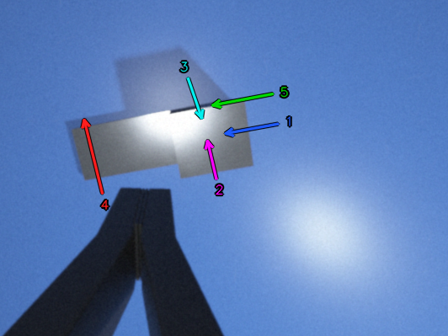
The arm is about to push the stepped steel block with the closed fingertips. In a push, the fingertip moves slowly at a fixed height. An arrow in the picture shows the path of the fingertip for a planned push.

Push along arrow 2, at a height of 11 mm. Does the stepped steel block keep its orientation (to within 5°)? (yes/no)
no
